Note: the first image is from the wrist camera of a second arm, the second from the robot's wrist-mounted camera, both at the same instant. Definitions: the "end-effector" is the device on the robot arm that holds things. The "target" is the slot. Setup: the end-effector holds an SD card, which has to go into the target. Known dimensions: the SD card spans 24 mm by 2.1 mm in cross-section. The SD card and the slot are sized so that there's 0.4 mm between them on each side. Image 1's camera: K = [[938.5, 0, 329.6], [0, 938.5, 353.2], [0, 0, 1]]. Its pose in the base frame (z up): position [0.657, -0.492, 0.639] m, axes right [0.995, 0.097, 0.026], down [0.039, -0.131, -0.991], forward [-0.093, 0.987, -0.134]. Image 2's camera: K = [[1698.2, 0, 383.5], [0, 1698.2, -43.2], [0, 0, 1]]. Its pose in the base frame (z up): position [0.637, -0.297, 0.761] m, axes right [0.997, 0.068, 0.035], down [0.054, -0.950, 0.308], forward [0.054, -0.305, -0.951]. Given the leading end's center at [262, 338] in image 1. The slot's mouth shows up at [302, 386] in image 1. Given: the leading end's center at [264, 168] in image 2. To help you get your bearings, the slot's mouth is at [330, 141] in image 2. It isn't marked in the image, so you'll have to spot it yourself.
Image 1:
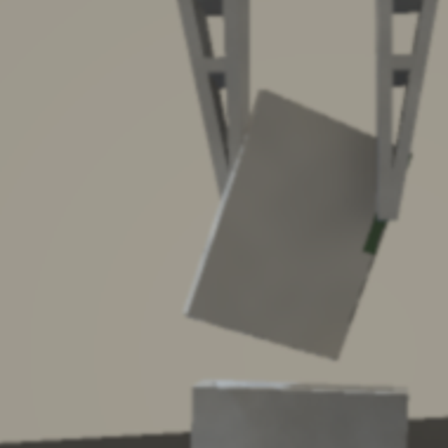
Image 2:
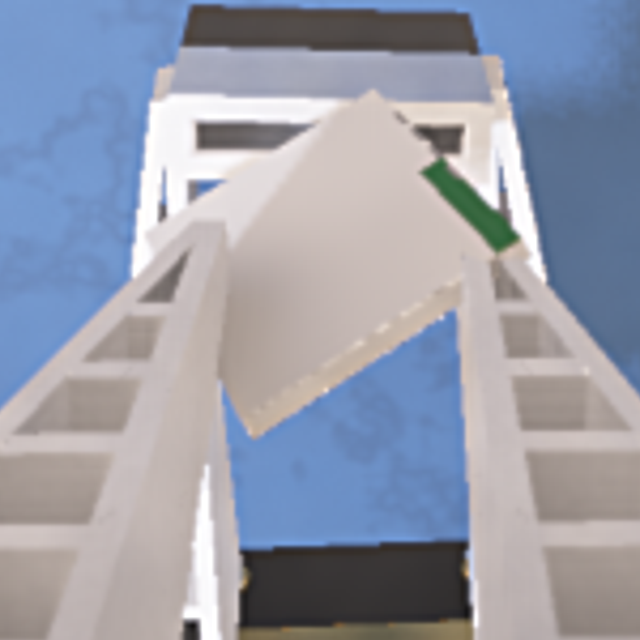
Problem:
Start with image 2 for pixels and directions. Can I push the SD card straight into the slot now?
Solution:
Not yet. Tilt the SD card's tail end 18° left, pivoting on its leading end. Turn it 29° clockwise, as seen from its tail end. Shift the SD card 5.9 mm right. Then guide it straight in.
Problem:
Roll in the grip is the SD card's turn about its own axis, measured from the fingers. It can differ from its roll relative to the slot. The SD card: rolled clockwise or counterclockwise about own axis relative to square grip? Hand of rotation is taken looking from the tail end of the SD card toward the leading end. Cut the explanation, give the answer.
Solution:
counterclockwise
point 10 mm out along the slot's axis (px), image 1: [304, 316]
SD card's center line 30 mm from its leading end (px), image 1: [334, 135]
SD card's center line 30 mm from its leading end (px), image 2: [381, 324]
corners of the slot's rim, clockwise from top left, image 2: [196, 123], [464, 129], [463, 158], [195, 152]
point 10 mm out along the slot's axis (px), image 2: [331, 184]
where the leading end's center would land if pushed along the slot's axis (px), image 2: [266, 140]
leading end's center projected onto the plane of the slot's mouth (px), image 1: [261, 385]
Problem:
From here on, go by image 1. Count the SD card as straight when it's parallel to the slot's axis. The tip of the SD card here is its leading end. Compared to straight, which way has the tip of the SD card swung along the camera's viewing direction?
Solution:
Away from the camera
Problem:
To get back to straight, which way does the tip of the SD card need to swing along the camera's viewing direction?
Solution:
Toward the camera
